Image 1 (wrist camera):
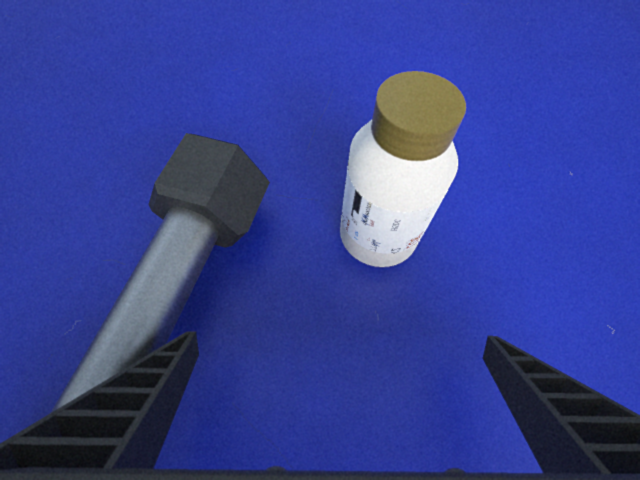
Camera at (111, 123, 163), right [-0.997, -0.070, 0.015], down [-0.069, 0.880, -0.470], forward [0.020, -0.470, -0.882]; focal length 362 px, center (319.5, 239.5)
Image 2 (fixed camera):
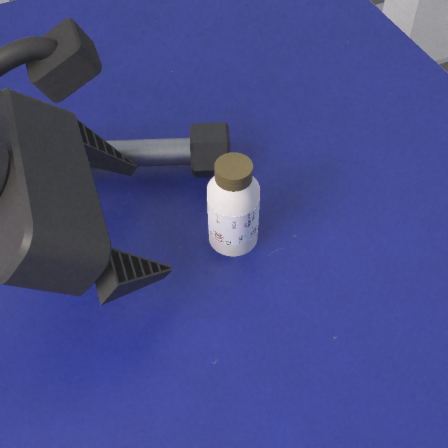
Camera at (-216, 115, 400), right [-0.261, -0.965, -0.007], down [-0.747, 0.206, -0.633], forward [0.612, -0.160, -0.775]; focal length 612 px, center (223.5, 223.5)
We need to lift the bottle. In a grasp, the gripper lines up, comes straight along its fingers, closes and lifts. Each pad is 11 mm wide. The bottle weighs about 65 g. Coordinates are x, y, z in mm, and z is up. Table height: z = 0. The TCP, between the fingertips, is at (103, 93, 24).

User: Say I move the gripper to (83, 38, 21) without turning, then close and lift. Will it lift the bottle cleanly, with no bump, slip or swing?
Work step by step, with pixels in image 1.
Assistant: Open fingertips: (270, 223) and (508, 227)
Their height above the table: 21 mm
Way in: clear.
The fingers overlap it by 19 mm from their tips.
Width at the pads: 37 mm
Once gripped, the pads press on it about 15° from head-on.
Weight: about 65 g
Center of mass: (392, 188)
The pads can hold that.
Answer: Yes.

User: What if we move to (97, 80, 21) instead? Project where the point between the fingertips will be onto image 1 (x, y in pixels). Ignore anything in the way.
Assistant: (357, 313)

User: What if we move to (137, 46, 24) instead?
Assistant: (270, 229)
